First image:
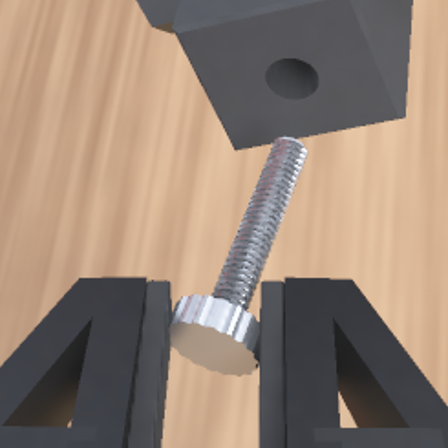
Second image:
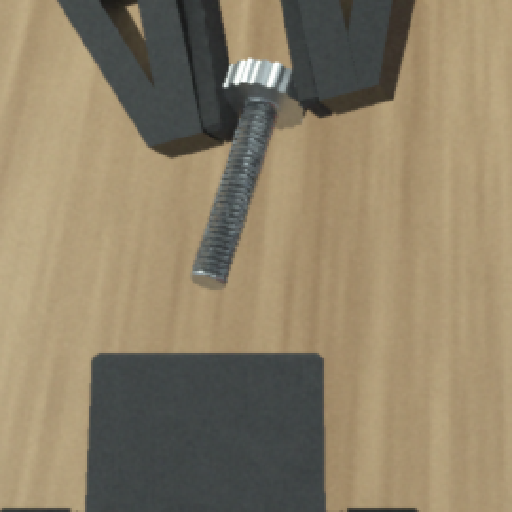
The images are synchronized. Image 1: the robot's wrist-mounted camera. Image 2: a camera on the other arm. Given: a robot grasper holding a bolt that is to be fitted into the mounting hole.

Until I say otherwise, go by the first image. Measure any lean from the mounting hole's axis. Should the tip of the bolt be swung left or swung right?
It should be swung left.
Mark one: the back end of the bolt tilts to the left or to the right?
left
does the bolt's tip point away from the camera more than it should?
no
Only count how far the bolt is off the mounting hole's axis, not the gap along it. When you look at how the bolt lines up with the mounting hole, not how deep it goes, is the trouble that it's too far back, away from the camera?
Yes
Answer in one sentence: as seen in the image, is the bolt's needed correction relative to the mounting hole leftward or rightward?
Its needed correction is leftward.
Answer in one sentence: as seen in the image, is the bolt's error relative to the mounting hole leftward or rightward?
Its error is rightward.
